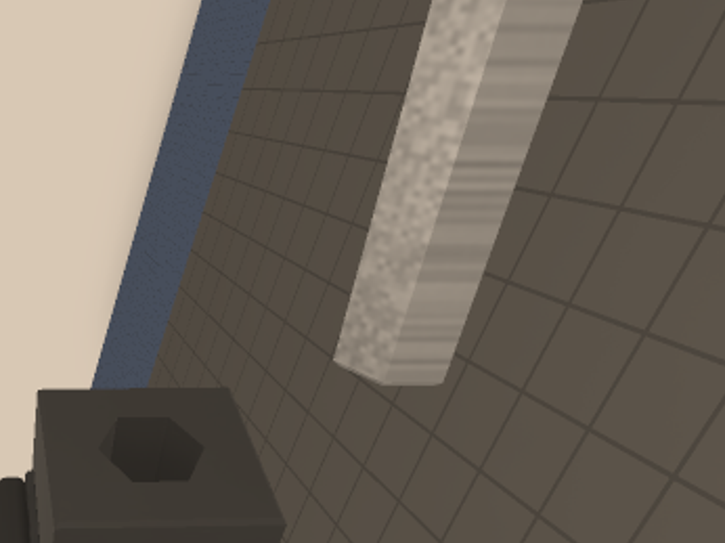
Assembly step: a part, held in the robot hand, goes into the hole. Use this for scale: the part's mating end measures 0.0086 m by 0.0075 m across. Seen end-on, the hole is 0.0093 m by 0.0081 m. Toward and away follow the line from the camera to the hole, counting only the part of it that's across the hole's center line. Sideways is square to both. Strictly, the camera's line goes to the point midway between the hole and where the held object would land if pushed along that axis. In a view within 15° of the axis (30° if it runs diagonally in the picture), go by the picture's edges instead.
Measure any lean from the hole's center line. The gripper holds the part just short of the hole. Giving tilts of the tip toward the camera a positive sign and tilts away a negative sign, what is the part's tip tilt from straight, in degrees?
+9°
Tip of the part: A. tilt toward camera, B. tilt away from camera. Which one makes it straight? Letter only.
B
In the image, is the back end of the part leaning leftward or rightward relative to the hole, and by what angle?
Leftward, 5°
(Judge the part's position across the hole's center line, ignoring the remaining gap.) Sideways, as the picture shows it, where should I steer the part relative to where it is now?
Further left
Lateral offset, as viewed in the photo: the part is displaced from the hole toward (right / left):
Right
